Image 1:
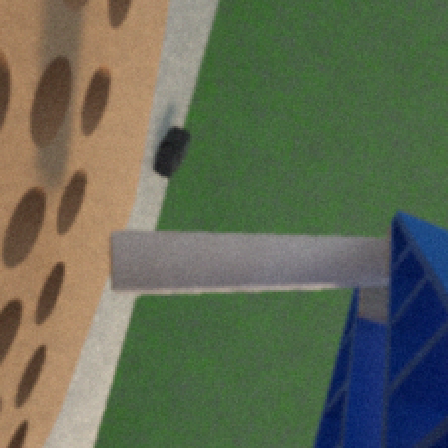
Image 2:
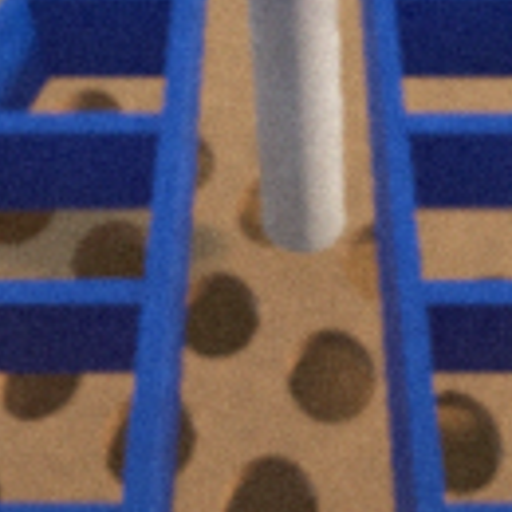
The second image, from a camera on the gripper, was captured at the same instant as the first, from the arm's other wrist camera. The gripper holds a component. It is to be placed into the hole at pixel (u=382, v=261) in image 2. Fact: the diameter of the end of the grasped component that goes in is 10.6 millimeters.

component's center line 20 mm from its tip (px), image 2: [297, 98]
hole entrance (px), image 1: [50, 293]
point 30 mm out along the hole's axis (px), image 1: [232, 337]
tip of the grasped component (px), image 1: [111, 262]
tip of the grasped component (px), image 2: [303, 227]
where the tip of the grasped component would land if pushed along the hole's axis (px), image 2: [302, 256]
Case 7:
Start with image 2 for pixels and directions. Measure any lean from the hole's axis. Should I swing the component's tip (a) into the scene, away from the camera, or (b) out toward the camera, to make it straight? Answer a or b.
a
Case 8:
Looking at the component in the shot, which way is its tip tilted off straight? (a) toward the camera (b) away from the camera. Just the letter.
a
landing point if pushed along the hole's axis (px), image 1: [52, 246]
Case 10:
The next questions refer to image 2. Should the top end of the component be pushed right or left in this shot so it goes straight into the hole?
Right.
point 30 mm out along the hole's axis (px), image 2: [399, 140]
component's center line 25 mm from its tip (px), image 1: [265, 262]
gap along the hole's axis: 8 mm
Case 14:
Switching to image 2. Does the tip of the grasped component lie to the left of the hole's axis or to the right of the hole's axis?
left
